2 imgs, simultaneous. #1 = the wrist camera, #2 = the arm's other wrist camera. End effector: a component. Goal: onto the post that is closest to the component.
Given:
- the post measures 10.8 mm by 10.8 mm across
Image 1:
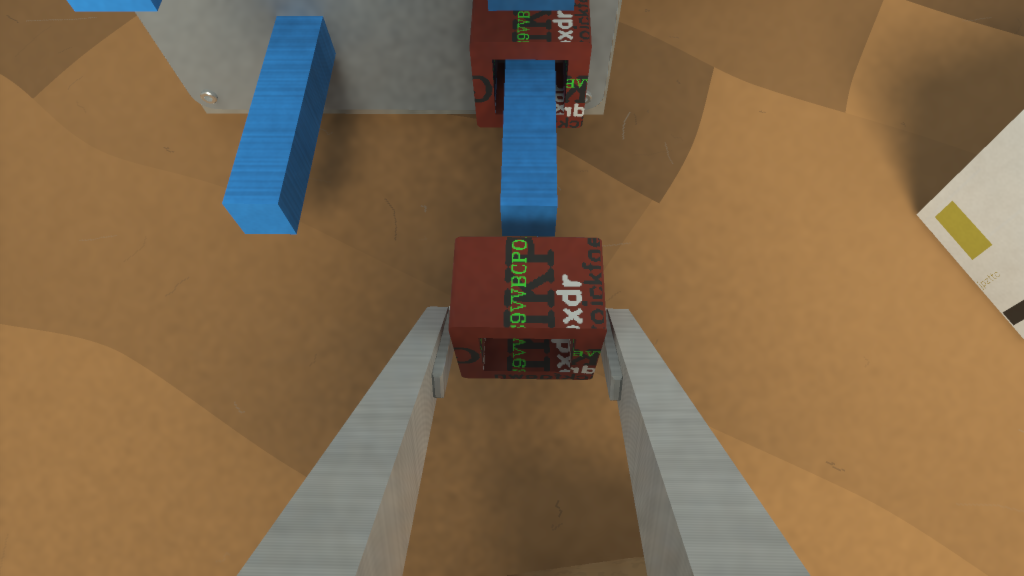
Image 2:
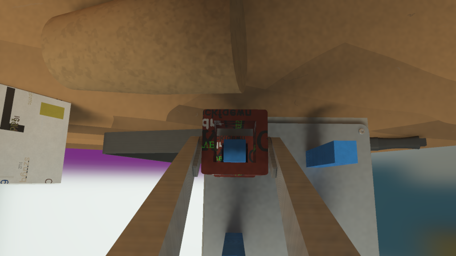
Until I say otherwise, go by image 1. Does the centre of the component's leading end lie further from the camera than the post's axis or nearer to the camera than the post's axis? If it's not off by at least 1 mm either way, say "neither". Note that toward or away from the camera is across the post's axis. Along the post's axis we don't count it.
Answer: neither

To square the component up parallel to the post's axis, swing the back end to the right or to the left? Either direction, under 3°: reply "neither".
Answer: neither

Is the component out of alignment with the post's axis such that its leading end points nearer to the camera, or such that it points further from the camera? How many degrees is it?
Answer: Nearer, 0.2°
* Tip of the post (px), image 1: [528, 221]
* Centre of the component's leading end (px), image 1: [527, 271]
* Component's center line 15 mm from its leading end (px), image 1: [527, 345]
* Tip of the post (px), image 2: [234, 150]
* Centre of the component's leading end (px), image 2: [234, 146]
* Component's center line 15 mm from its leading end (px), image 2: [234, 141]
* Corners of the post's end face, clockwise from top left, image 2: [223, 139], [245, 139], [245, 161], [223, 161]
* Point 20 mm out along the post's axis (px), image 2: [234, 145]
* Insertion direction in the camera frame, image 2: [0.02, 0.18, 0.98]
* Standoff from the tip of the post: 11 mm
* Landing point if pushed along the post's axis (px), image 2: [234, 149]
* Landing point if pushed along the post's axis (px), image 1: [528, 223]
